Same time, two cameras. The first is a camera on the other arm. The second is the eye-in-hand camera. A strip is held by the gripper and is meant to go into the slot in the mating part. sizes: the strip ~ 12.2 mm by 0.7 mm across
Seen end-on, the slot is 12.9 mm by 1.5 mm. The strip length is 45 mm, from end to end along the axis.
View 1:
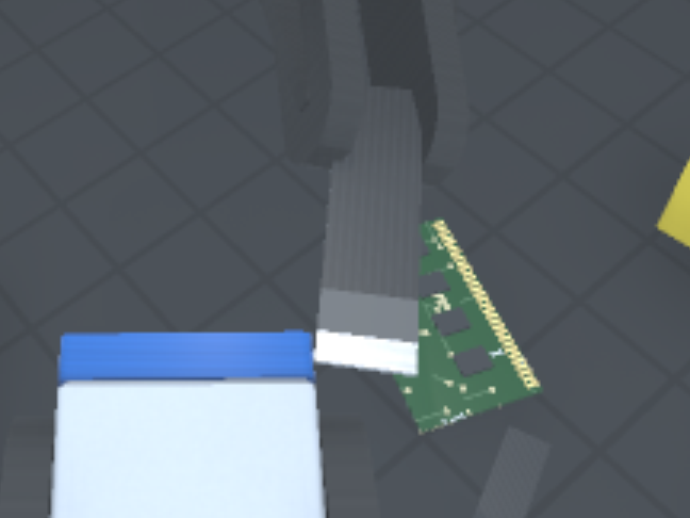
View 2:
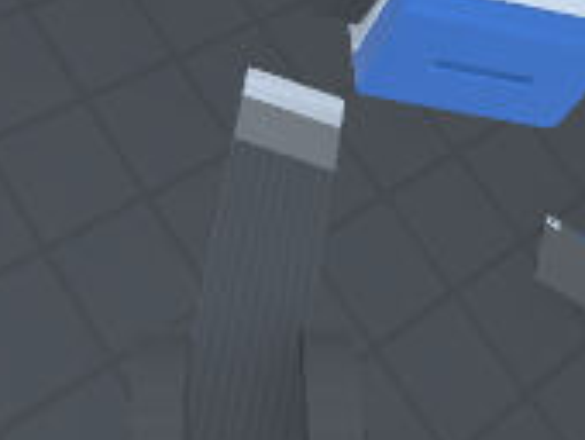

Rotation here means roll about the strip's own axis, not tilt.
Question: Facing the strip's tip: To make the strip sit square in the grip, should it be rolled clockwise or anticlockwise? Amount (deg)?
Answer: Clockwise, 19°
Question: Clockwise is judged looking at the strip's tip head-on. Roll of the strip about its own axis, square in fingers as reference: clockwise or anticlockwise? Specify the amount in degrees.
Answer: Anticlockwise, 19°
